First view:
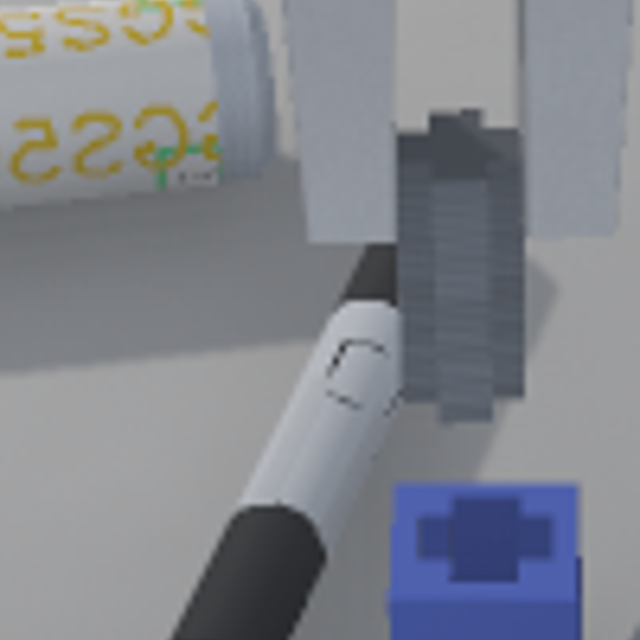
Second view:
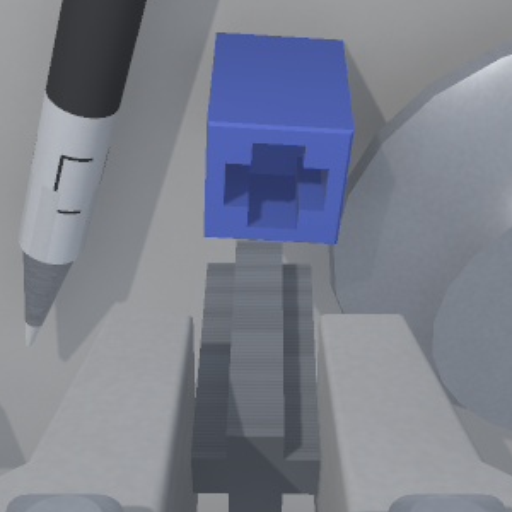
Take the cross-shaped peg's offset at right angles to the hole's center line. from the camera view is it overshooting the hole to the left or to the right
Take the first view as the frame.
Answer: to the left
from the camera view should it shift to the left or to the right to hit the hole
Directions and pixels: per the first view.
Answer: to the right
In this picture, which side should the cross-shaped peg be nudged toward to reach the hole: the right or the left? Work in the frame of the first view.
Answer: It should be nudged toward the right.
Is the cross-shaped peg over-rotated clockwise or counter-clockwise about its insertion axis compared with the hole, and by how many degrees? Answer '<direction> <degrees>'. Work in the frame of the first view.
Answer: counter-clockwise 3
